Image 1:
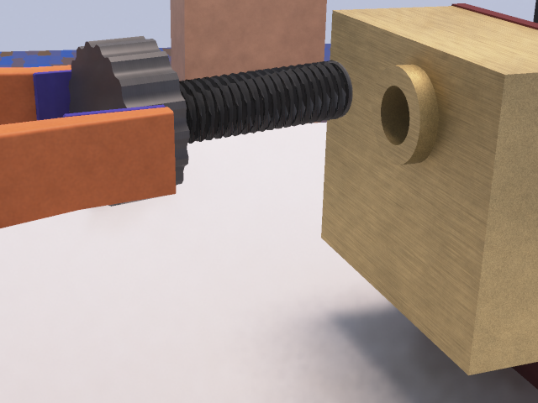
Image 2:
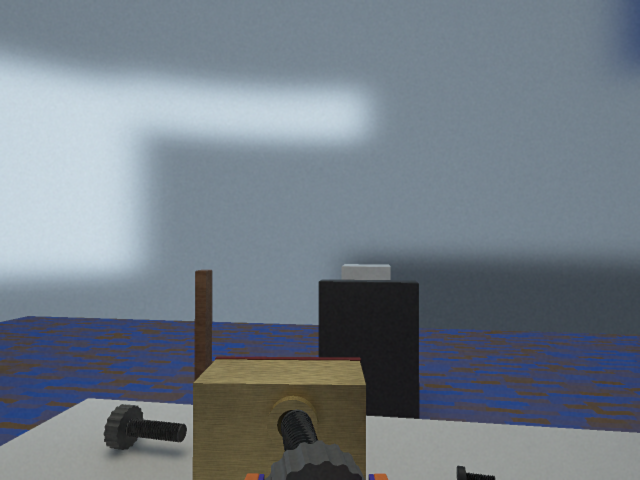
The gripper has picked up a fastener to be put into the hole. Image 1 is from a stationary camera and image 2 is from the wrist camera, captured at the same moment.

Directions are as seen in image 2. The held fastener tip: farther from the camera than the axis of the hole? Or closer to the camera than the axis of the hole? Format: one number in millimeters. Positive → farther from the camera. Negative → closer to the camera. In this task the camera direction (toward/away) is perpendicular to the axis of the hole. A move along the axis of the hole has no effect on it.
-10.4

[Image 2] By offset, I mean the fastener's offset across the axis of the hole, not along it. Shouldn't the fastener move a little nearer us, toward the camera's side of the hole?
No

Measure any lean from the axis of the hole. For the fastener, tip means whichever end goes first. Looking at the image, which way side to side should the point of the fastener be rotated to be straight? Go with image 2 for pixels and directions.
Right

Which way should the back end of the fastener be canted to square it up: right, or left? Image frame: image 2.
It should be canted left.

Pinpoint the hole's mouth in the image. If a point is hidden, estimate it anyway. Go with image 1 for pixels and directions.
(394, 115)

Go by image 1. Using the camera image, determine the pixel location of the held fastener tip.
(336, 89)

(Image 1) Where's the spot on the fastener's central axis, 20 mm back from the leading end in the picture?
(273, 98)

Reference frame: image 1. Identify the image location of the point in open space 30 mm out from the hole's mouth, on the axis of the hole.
(297, 123)

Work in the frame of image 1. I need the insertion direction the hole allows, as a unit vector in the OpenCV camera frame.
[0.94, -0.11, 0.34]

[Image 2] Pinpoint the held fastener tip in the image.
(296, 424)

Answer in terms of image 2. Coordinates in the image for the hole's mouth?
(292, 425)

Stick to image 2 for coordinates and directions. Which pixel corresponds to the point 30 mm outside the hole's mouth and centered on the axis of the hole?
(286, 453)

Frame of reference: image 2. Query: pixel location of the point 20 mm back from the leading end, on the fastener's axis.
(301, 444)

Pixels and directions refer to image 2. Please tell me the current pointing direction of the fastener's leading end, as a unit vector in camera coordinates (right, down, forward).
[-0.17, 0.00, 0.99]

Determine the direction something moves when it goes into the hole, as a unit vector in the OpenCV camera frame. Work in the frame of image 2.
[0.03, 0.02, 1.00]

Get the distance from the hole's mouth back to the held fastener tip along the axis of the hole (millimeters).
20.6

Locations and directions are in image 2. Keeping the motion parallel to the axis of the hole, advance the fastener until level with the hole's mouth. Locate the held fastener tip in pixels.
(299, 407)

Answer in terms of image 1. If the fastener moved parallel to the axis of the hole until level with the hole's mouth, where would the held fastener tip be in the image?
(404, 84)
